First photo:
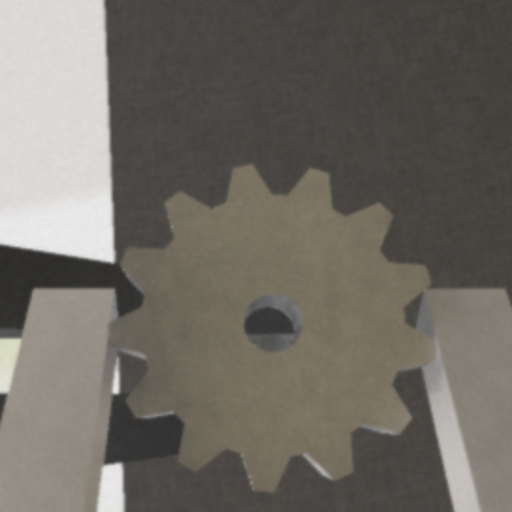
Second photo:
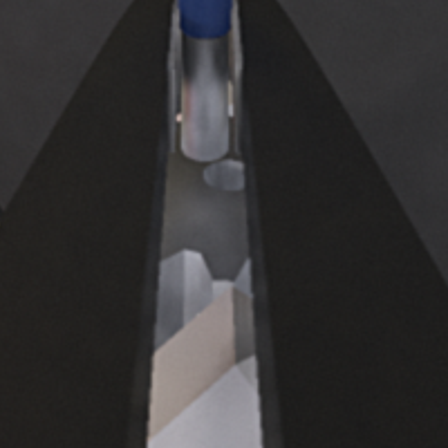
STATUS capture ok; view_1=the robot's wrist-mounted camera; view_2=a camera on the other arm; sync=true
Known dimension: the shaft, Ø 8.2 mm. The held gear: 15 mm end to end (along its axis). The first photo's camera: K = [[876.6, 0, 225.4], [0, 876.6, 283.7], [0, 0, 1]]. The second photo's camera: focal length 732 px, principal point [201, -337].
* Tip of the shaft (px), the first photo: [273, 359]
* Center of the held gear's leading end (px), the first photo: [268, 333]
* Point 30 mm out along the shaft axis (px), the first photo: [298, 342]
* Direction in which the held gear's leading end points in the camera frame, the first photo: [0.00, 0.16, 0.99]
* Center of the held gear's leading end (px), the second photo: [228, 175]
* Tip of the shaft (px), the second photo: [205, 146]
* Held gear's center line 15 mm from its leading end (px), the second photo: [228, 269]
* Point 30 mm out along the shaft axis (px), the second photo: [204, 326]
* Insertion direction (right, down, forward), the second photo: [0.00, -1.00, 0.04]
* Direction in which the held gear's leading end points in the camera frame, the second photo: [0.01, -0.99, 0.10]
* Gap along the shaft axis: 4.0 mm
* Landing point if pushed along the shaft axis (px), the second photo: [228, 151]
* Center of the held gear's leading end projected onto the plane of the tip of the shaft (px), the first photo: [265, 335]
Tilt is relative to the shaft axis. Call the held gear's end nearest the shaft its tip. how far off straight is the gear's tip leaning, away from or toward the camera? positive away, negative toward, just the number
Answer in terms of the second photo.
+3°
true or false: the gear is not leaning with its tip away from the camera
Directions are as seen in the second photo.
false
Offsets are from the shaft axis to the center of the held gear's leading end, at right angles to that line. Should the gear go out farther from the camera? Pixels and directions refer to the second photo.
Yes
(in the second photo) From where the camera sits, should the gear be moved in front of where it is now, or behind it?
behind
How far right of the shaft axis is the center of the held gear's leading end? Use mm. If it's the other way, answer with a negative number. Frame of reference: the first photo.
-1.3
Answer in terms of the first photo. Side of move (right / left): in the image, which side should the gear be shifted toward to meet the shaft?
Right
